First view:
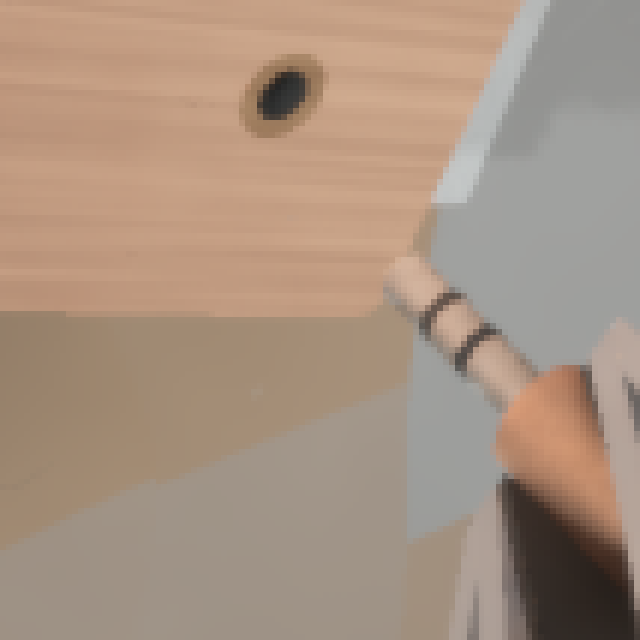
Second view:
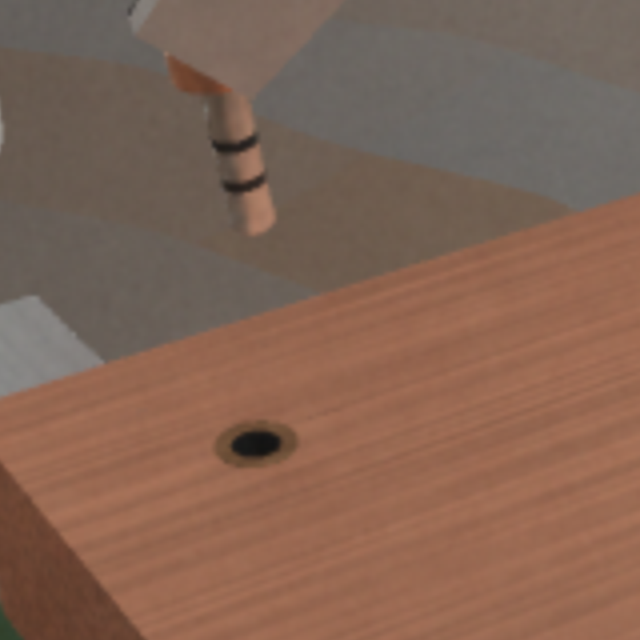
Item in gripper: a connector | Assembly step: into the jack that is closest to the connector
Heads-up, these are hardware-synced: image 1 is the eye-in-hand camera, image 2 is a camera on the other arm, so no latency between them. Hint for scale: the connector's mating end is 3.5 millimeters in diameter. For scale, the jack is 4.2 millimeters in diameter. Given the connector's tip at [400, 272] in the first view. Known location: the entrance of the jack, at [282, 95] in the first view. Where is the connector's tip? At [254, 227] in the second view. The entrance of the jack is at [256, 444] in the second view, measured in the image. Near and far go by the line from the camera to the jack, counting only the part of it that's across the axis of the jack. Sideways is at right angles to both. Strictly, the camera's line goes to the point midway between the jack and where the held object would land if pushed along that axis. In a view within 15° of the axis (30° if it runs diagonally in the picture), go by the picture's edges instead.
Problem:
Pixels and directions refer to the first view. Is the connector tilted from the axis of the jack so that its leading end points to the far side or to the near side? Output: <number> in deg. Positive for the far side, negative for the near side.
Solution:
-5
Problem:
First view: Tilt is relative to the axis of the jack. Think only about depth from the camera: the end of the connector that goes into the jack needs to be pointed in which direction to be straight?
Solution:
Away from the camera
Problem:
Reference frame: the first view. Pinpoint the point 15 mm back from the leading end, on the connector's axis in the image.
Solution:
[553, 427]
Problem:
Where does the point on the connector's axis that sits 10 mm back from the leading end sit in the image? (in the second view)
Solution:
[229, 116]
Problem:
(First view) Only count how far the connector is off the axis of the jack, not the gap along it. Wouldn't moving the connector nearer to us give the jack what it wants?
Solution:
No
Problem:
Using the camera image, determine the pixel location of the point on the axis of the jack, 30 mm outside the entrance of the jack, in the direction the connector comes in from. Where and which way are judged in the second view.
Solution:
[220, 115]
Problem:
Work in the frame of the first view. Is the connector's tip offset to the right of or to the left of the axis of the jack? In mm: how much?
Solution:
Left, 2.0 mm
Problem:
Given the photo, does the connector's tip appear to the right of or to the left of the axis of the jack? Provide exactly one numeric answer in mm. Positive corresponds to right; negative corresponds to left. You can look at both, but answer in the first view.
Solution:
-2.0
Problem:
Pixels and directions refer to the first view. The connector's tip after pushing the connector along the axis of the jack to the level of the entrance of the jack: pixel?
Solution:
[252, 105]
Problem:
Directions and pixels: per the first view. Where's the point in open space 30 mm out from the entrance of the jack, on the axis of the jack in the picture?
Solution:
[529, 367]
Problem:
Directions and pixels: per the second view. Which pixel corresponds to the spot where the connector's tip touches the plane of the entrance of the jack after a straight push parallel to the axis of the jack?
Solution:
[275, 430]
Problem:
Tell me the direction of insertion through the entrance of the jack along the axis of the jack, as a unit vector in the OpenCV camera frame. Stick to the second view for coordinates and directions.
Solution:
[0.00, 0.82, 0.58]
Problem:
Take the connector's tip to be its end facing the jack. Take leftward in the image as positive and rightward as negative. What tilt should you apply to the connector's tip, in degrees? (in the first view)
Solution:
-3°
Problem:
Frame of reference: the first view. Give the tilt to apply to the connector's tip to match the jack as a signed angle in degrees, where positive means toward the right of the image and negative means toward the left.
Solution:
+3°
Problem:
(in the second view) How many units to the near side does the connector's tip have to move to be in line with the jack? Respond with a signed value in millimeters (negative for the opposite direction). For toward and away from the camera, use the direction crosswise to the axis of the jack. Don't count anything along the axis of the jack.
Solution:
1.8
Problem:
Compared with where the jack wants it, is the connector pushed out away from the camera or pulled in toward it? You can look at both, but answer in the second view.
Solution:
Pushed out
